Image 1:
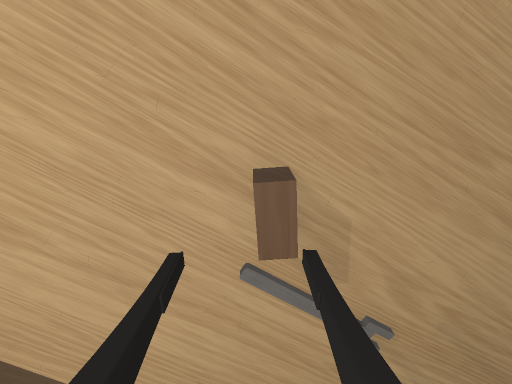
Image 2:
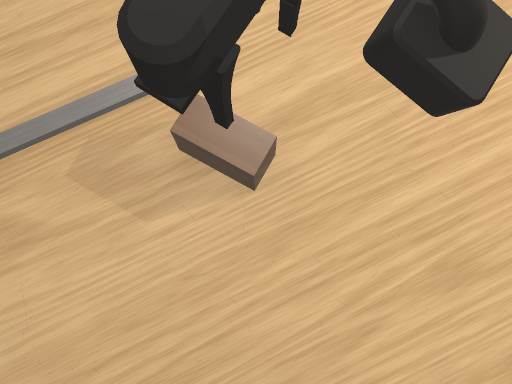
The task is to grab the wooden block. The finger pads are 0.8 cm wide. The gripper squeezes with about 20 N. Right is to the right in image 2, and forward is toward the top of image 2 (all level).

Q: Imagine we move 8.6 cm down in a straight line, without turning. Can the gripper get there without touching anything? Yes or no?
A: No
